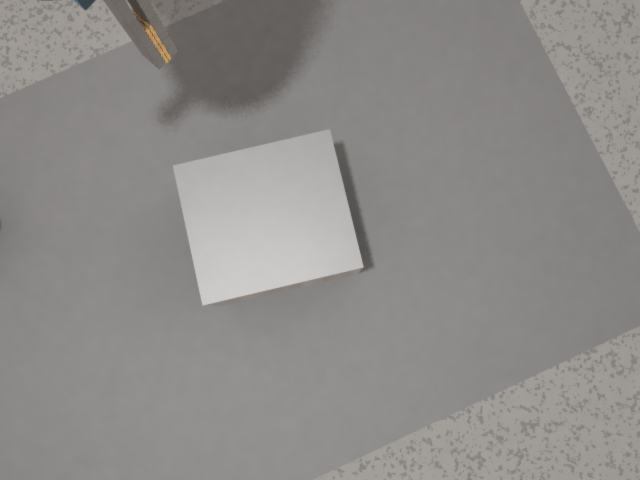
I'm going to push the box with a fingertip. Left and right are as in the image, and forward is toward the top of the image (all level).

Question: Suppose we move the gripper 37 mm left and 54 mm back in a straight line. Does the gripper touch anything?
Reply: No.
